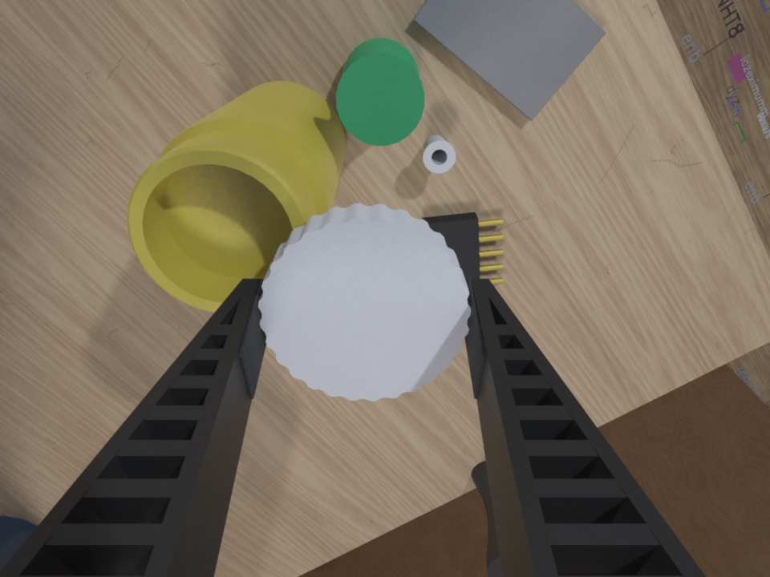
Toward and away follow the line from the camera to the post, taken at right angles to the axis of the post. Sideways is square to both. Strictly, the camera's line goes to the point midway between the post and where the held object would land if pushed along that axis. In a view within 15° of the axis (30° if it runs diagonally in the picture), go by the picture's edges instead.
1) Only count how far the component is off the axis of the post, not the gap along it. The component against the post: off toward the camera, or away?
away

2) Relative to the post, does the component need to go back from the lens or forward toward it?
Forward toward the lens, 2 mm.

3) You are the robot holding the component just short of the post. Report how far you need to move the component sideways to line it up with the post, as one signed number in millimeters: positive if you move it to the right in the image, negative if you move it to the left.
-43 mm

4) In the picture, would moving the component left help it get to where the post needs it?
Yes

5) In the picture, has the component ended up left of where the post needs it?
No
